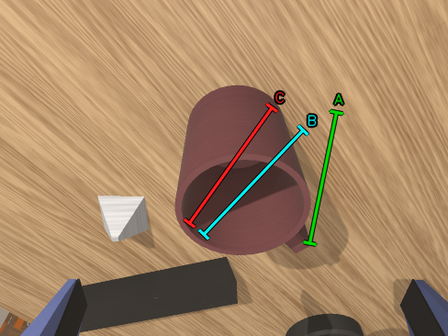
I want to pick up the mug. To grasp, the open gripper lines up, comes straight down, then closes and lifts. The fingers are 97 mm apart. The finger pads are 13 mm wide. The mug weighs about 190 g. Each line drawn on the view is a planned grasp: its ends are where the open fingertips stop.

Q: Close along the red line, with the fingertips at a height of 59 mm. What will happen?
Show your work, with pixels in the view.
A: Open fingertips: [189, 223] and [271, 107]
Way in: clear.
The fingers overlap it by 25 mm from their tips.
Width at the pads: 71 mm
Once gripped, the pads press on it head-on.
Weight: about 190 g
Center of mass: [244, 163], 17 mm horizontally from the middle of where it's gripped
The pads can hold that.
Answer: It's held firmly, and lifts cleanly.
